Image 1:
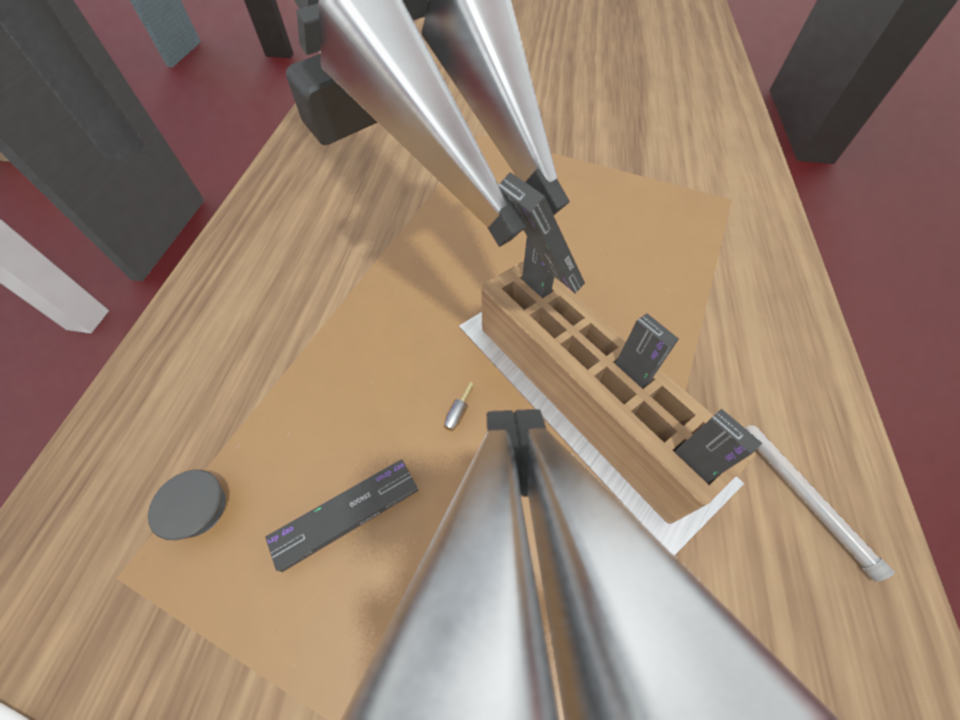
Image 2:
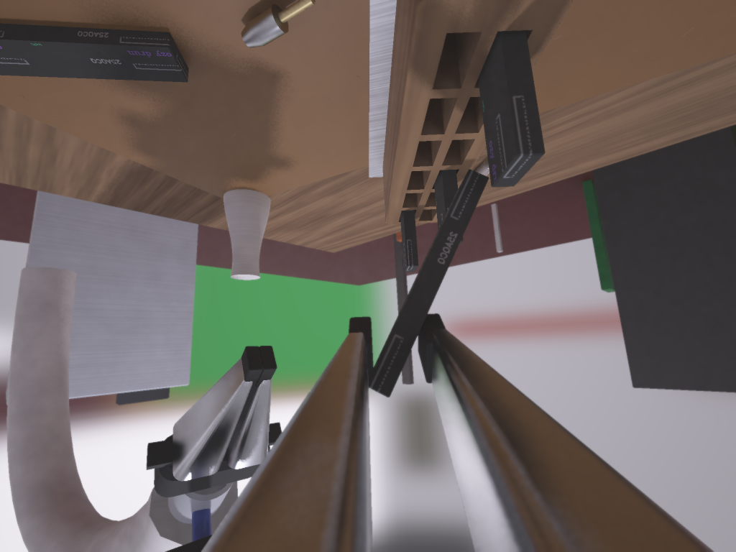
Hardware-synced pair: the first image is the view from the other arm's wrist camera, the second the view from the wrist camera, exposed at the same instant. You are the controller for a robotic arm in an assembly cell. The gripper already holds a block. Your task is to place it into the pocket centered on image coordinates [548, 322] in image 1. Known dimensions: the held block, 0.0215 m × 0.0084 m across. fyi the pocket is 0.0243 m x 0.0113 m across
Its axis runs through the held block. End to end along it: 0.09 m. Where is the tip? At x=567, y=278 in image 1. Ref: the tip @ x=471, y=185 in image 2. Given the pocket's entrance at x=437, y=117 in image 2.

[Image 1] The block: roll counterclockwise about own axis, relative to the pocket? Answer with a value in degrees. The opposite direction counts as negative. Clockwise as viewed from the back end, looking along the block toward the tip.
1

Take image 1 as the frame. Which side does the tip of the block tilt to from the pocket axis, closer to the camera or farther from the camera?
farther

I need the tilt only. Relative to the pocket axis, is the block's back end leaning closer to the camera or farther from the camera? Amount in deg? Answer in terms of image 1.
closer, 23°

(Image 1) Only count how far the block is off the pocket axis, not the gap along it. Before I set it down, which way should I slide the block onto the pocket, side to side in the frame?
Left

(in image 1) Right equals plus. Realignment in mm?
-5.7 mm

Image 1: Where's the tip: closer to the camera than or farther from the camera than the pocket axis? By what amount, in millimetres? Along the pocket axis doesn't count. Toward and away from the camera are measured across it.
farther, 9.4 mm

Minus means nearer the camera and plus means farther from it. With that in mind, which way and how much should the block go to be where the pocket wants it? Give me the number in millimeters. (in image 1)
-9.4 mm

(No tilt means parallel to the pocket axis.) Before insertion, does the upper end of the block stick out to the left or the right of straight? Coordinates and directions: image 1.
left

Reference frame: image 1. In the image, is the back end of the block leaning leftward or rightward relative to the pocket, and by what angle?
Leftward, 18°
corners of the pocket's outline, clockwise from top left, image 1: x=529, y=314, x=542, y=306, x=567, y=330, x=554, y=338
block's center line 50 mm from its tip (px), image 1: x=545, y=237
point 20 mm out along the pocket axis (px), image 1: x=552, y=302
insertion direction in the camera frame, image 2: [-0.04, -0.98, 0.19]
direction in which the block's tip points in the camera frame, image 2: [0.44, -0.88, 0.19]
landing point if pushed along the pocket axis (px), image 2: x=463, y=115
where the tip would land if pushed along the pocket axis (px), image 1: x=559, y=313
